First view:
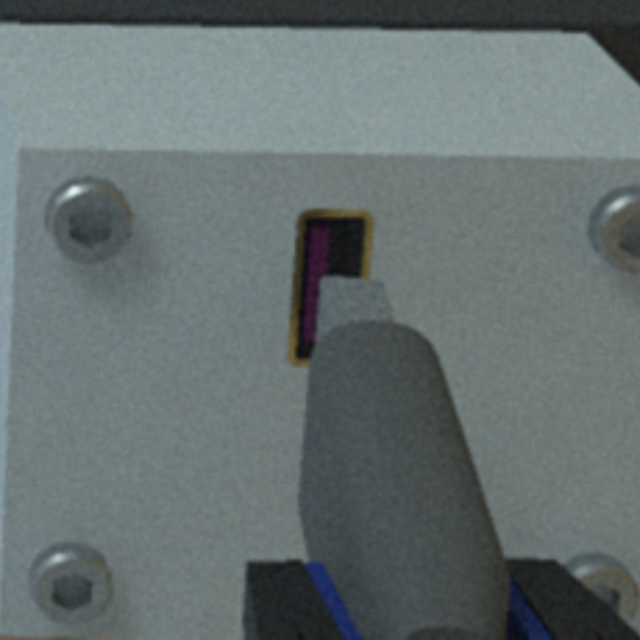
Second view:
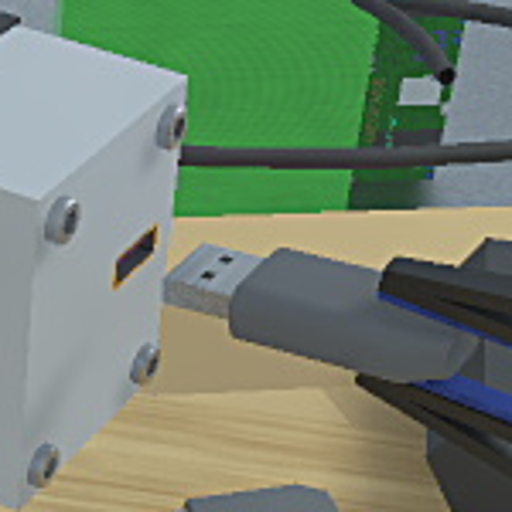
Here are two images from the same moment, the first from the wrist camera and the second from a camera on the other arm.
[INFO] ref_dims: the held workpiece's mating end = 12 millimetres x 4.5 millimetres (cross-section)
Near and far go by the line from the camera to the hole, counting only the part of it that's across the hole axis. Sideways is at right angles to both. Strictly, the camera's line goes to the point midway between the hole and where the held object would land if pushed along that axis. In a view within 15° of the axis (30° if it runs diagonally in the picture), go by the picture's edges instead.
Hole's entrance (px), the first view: (330, 289)
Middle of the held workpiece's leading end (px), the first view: (345, 349)
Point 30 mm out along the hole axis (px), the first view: (434, 490)
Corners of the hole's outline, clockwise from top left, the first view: (305, 216), (366, 217), (354, 361), (294, 360)
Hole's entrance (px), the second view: (135, 256)
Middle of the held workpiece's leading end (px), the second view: (182, 272)
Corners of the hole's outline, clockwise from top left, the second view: (116, 260), (156, 224), (153, 251), (114, 288)
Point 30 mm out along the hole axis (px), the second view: (321, 320)
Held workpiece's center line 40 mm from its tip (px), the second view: (440, 339)
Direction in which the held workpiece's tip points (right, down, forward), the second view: [-0.82, -0.30, 0.50]
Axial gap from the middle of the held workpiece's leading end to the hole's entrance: 8.2 mm
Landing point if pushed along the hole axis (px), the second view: (132, 255)
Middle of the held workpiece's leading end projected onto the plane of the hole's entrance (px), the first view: (320, 300)
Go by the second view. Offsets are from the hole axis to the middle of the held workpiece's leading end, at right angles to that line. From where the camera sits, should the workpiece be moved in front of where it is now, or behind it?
behind
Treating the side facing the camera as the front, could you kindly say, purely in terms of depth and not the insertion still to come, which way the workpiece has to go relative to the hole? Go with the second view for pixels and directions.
Toward the back
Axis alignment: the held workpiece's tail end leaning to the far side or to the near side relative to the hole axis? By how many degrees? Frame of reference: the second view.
Near side, 4.8°
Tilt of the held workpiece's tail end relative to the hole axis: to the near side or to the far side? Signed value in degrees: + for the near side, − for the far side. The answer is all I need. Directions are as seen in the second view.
4.8
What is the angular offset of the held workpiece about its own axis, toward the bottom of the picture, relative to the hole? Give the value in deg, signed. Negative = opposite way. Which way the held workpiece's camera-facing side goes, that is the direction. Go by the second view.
0.0
